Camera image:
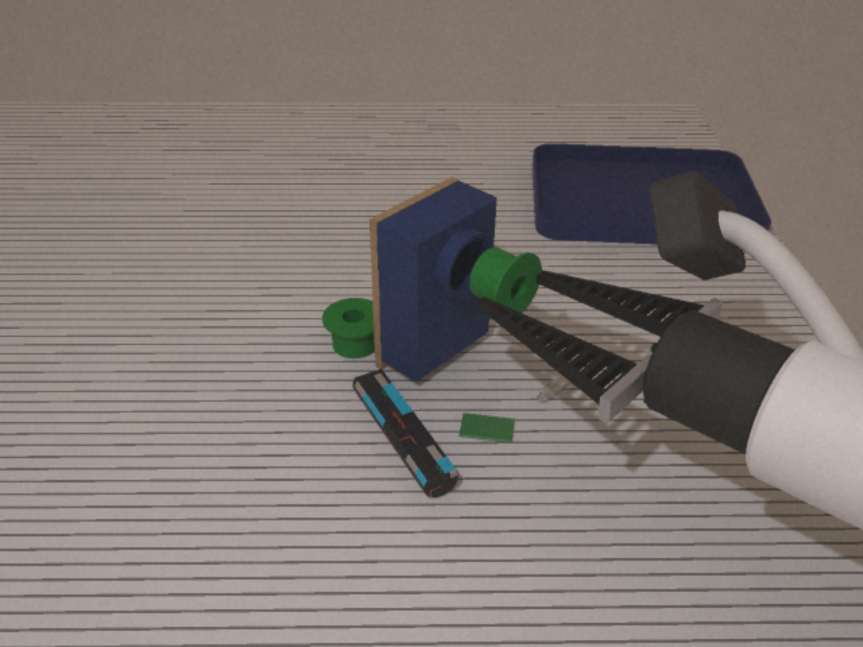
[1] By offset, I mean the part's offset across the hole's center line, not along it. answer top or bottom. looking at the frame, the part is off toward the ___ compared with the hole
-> top
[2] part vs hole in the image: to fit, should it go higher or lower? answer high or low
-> low
